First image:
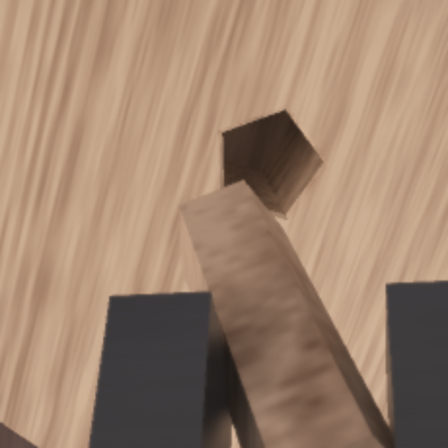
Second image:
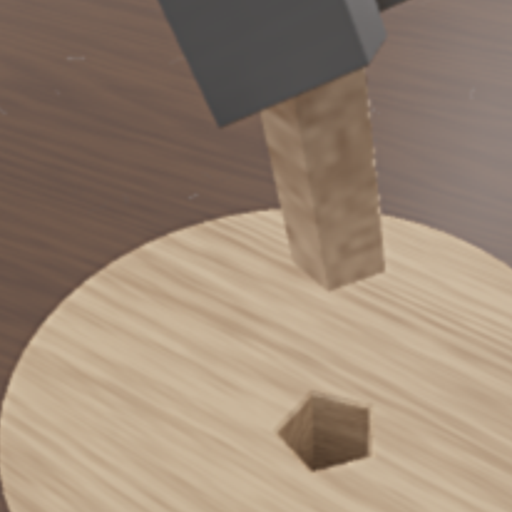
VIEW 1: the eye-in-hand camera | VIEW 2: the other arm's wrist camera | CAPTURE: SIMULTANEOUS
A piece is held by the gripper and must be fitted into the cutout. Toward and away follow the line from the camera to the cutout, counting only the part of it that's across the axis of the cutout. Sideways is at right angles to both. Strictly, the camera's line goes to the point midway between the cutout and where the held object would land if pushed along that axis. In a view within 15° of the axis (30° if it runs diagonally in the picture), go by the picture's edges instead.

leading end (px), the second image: (342, 256)
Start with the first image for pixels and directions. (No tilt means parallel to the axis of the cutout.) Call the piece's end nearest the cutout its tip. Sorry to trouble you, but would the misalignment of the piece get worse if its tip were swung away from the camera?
No
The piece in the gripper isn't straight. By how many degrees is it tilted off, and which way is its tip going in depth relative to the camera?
8°, tip toward the camera
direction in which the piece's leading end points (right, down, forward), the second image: [0.18, 0.57, 0.80]
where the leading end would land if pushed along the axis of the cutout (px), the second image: (341, 386)
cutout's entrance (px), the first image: (269, 165)
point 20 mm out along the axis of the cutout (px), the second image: (328, 334)
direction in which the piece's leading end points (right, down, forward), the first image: [-0.26, -0.55, 0.79]
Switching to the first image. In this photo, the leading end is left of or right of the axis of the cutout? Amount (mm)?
8.6 mm left
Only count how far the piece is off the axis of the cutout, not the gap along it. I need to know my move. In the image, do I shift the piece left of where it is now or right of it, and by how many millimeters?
Right of it, 8.6 mm
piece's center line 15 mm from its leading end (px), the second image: (328, 160)
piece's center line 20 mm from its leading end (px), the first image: (262, 317)
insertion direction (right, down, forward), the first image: [-0.21, -0.46, 0.87]
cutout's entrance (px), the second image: (328, 430)
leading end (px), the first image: (226, 232)
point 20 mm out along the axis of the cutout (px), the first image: (294, 208)
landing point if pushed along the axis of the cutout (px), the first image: (204, 172)
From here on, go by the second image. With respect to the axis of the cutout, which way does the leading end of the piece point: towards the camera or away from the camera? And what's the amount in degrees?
1° away
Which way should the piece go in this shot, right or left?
It should go left.
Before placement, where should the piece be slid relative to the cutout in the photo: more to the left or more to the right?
It should be slid more to the left.
